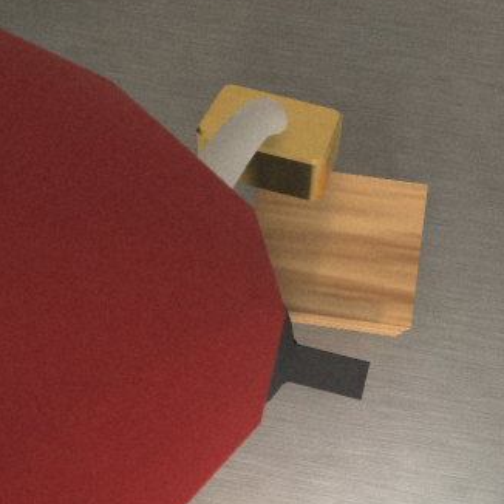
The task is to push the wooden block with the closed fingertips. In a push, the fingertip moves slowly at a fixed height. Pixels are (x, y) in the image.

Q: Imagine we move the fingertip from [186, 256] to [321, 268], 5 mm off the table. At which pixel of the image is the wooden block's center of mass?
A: [335, 258]

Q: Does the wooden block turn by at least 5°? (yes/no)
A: no
